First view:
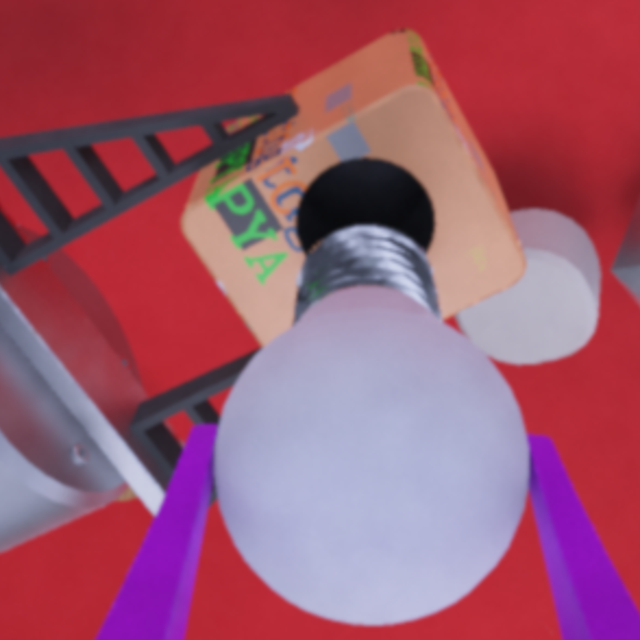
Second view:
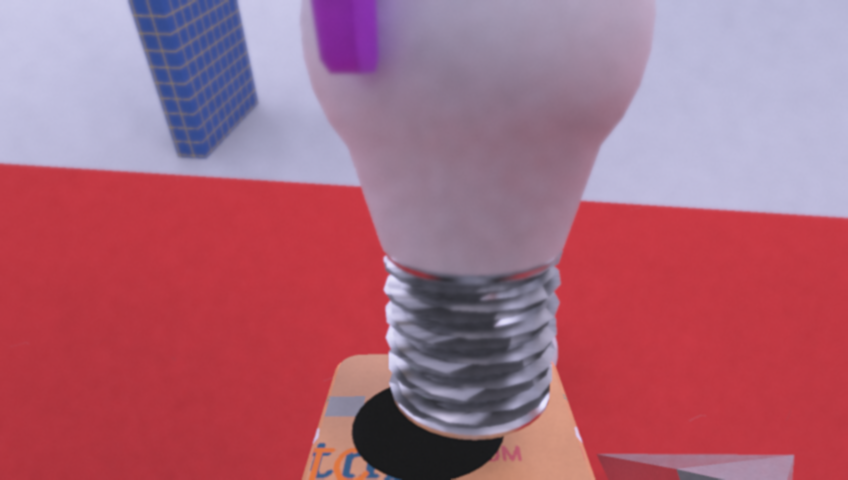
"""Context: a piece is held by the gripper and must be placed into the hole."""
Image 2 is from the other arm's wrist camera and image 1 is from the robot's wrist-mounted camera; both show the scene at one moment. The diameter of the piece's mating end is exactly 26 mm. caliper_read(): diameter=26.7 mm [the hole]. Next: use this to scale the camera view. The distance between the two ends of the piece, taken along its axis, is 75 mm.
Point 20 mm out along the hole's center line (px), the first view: (366, 268)

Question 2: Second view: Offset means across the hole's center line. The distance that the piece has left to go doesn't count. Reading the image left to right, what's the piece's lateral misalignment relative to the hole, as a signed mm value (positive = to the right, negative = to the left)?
+7.1 mm

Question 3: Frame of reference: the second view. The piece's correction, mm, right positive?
-7.1 mm

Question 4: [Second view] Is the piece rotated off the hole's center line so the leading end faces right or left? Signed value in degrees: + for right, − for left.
-0.3
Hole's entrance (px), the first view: (365, 224)
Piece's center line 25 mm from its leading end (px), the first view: (367, 355)
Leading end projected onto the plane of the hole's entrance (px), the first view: (365, 263)
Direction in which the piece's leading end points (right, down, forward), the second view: [0.02, 0.93, 0.36]
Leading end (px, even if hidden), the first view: (366, 286)
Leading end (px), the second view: (470, 388)
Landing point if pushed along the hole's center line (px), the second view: (470, 439)
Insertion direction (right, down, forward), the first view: [0.02, -0.43, 0.90]
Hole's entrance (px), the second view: (428, 424)
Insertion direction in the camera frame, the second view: [0.03, 0.94, 0.35]
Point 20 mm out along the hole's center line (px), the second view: (424, 323)
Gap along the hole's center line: 10.2 mm
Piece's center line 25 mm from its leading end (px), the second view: (471, 244)

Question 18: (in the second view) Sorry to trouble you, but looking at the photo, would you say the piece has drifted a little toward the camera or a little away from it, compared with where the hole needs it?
toward

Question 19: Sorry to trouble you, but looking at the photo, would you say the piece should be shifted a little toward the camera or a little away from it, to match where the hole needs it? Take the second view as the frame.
away
